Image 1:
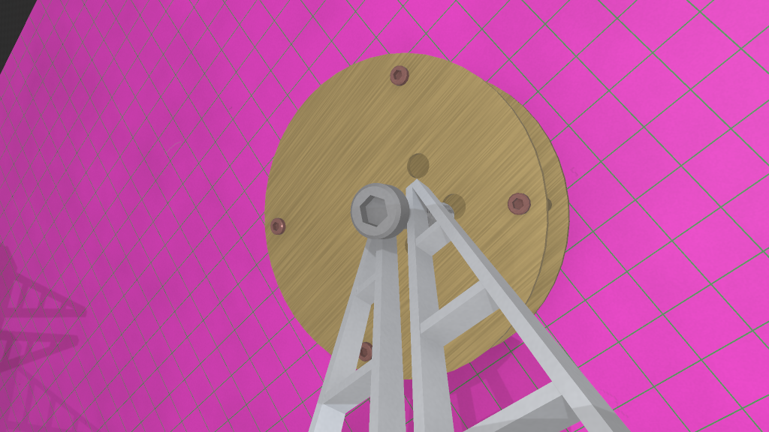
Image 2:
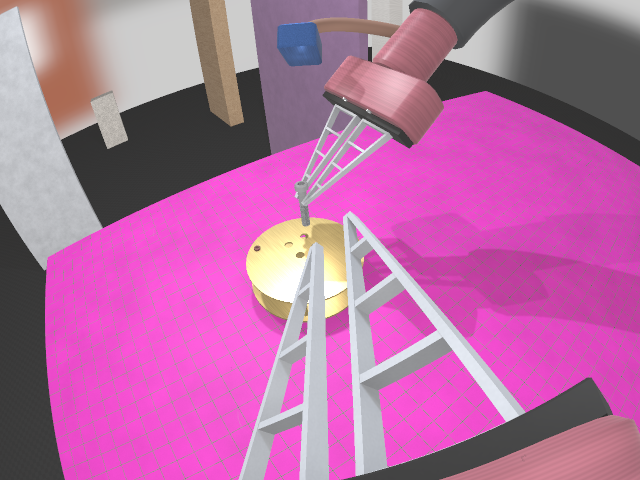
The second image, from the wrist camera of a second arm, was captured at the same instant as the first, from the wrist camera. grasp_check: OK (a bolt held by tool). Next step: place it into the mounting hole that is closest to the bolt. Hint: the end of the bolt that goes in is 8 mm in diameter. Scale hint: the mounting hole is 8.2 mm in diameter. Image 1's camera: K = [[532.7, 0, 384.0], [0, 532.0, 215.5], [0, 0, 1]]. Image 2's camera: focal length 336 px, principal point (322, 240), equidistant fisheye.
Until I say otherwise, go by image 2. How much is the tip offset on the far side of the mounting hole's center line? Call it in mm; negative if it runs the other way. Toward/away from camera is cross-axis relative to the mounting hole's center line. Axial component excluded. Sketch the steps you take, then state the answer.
Image 2: tip at (306, 224), mounting hole at (304, 236)
Image 1: tip at (442, 216), mounting hole at (453, 206)
Let g be the gap along the axis, d the offset away from image 2's camera, and s the offset to the right in image 2
s ≈ 3.2 mm
In image 2 it looks 11.0 mm out along the axis: 0.75 g + 0.66 d = 11.0
In image 1 it looks 3.3 mm out along the axis: 0.41 g - 0.89 d - 0.19 s = 3.3
Solving: g = 13.2 mm, d = 1.7 mm
Answer: 1.7
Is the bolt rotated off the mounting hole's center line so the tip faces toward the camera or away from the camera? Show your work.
Tip at (306, 224)
30 mm back along its center line: (302, 197)
If it were straight, that would be at (303, 199)
The difference has a component of 2.0 px away from the camera
At about 0.63 px/mm, that's 2.0 / 0.63 = 3.2 mm
Its tail end leans asin(3.2 / 30) = 6° that way, so its tip points toward the camera
Answer: Toward
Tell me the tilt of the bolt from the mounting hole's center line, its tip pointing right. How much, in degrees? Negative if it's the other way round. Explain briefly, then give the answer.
Tip at (306, 224)
30 mm back along its center line: (302, 197)
If it were straight, that would be at (303, 199)
The difference has a component of 0.5 px left
At about 1.1 px/mm, that's 0.5 / 1.1 = 0.5 mm
Its tail end leans asin(0.5 / 30) = 1° that way, so its tip points right
Answer: 1
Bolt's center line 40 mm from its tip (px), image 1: (382, 211)
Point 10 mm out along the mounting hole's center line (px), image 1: (439, 206)
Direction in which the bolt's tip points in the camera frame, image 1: [0.44, 0.02, 0.90]
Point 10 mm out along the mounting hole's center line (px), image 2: (303, 228)
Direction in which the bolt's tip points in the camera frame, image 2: [0.08, 0.80, 0.60]
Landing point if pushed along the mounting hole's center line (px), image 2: (307, 234)
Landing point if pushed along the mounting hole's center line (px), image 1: (460, 215)
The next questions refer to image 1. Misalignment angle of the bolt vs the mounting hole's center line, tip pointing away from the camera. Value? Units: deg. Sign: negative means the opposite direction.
6
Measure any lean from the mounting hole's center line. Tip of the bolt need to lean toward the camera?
Yes
